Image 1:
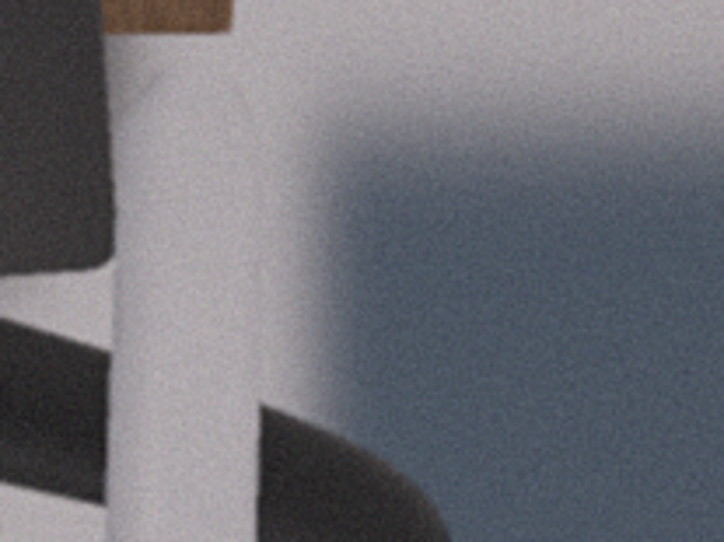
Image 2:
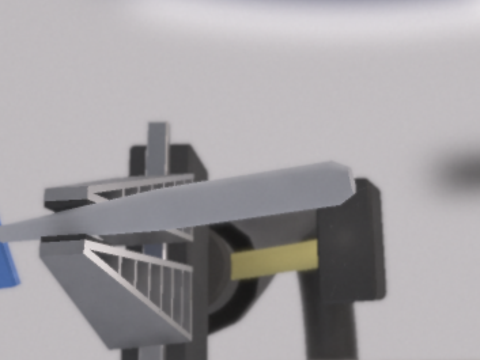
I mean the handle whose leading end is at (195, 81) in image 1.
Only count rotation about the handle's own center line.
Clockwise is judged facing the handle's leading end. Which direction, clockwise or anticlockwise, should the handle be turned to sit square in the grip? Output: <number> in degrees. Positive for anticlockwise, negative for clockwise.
-25.6
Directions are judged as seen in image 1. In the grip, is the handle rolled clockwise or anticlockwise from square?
Clockwise
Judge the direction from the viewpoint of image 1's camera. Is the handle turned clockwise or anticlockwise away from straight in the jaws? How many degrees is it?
Clockwise, 25.6°
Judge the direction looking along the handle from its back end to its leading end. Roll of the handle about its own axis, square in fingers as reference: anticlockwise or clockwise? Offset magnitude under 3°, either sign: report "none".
Clockwise
